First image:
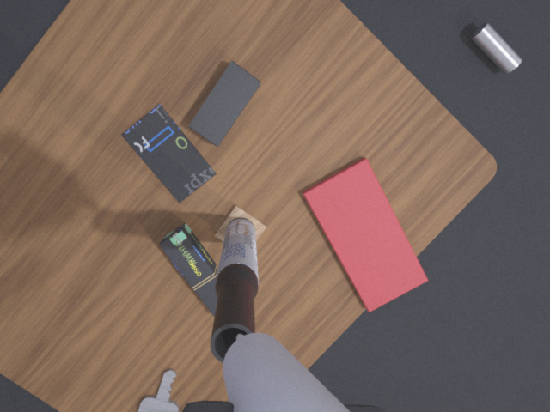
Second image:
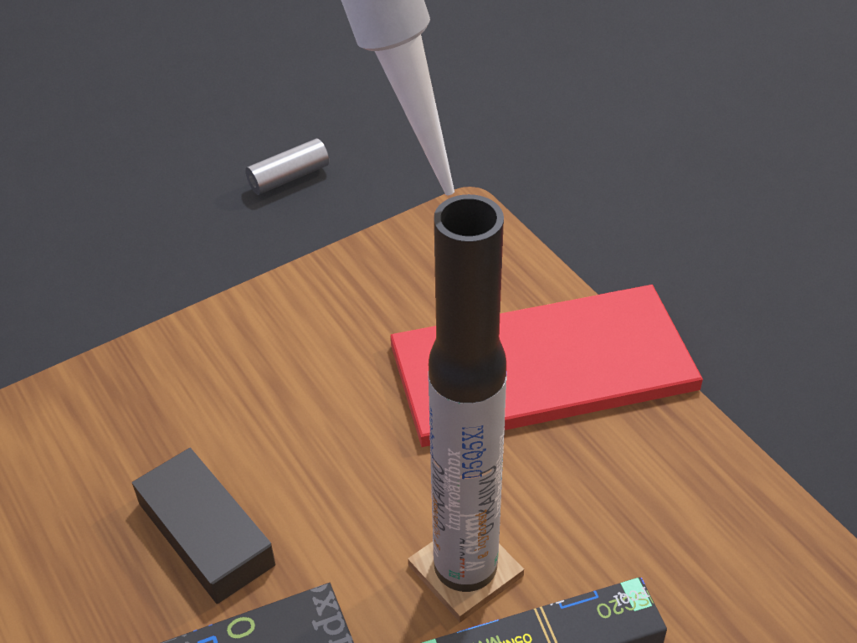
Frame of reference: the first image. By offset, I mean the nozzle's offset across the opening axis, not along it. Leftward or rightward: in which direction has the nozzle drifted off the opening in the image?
Rightward
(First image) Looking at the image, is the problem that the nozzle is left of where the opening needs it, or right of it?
It's right of it.
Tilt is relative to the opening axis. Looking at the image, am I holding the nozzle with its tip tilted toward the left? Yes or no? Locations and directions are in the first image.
Yes
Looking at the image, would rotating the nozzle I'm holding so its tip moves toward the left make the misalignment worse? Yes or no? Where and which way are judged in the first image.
Yes
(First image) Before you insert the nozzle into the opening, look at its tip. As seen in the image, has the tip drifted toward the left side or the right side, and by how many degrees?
The left side, 6 degrees
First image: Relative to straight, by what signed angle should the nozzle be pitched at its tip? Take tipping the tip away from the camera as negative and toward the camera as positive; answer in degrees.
+20°
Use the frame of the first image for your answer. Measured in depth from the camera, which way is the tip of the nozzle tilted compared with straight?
Away from the camera
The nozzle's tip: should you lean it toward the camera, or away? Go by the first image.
toward
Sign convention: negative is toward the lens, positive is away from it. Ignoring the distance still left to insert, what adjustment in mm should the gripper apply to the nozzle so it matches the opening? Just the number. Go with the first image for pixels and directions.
4.5
